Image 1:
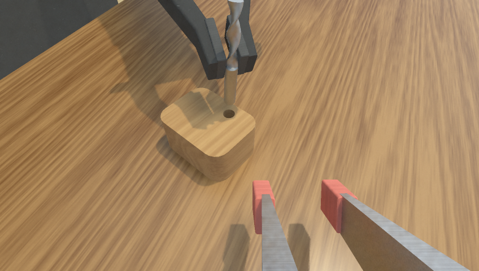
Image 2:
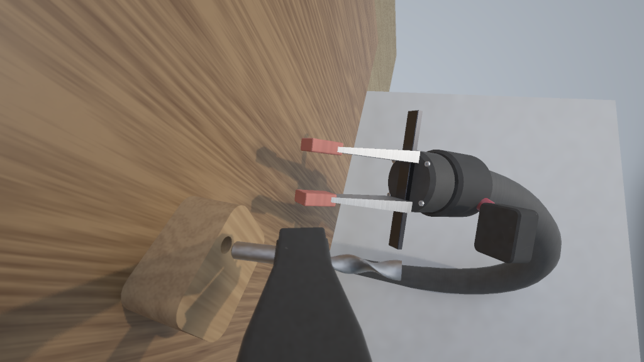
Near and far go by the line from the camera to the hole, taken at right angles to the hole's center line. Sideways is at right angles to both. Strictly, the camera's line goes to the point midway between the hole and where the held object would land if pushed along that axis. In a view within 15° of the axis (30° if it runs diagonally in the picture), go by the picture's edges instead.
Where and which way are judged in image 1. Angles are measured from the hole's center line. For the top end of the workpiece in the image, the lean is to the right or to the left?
right

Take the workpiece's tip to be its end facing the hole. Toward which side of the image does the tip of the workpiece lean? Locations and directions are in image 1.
Left

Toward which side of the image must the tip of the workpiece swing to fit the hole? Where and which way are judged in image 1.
Right

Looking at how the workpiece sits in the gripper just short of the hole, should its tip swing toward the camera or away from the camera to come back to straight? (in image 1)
Its tip should swing 7° toward the camera.

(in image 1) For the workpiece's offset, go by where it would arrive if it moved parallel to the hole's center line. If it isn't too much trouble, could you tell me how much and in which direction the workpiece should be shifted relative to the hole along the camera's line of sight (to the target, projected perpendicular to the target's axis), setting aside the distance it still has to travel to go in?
5 mm toward the camera

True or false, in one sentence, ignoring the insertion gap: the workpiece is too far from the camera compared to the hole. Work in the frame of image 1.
True, it is too far from the camera.
